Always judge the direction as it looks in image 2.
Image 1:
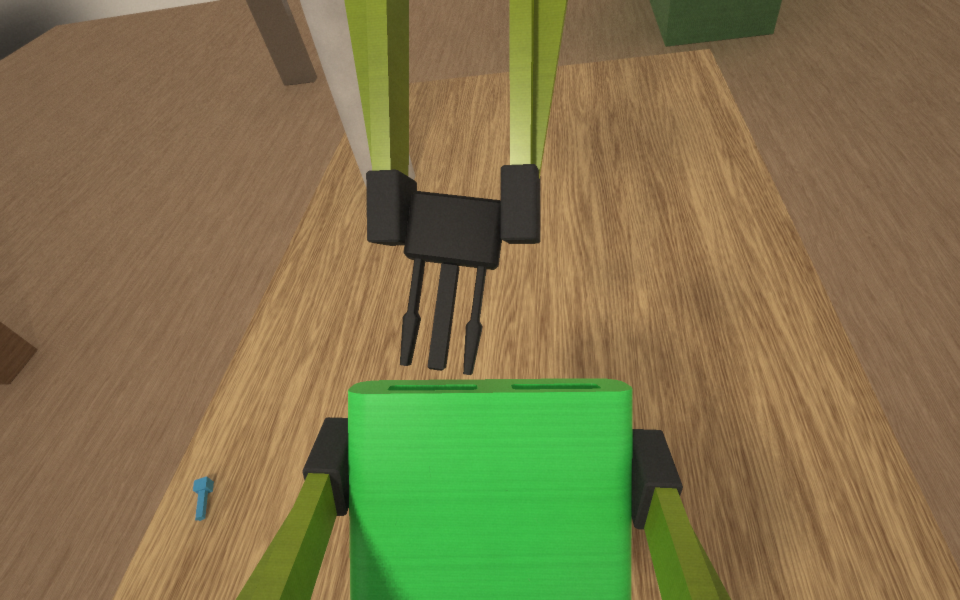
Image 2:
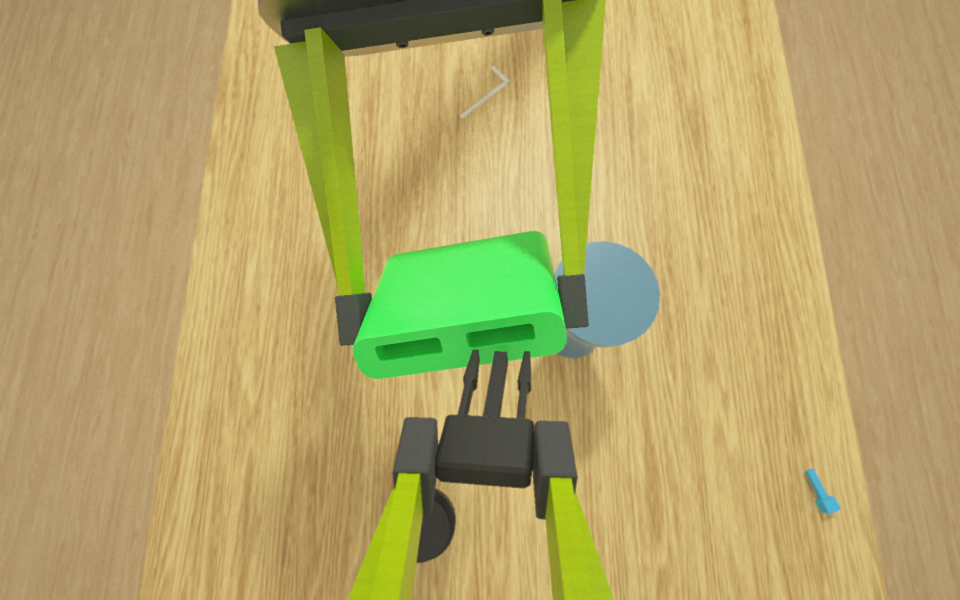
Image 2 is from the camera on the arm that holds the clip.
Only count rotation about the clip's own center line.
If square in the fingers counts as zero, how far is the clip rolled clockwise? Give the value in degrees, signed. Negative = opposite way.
-5
